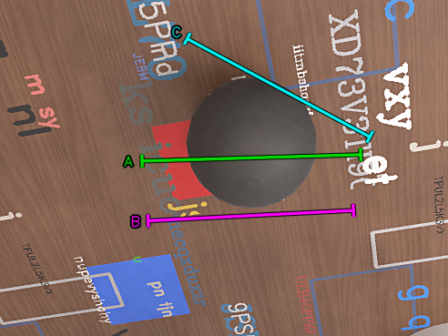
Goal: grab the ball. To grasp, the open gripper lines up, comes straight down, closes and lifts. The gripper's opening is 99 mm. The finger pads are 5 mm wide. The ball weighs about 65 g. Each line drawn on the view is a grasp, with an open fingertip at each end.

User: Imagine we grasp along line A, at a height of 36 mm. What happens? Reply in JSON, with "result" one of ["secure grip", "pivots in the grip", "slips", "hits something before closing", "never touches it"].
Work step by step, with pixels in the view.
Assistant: Open fingertips: (142, 161) and (360, 154)
Way in: clear.
The fingers overlap it by 23 mm from their tips.
Width at the pads: 56 mm
Once gripped, the pads press on it about 10° from head-on.
Weight: about 65 g
Center of mass: (251, 142), 4 mm horizontally from the middle of where it's gripped
The pads can hold that.
Answer: {"result": "secure grip"}
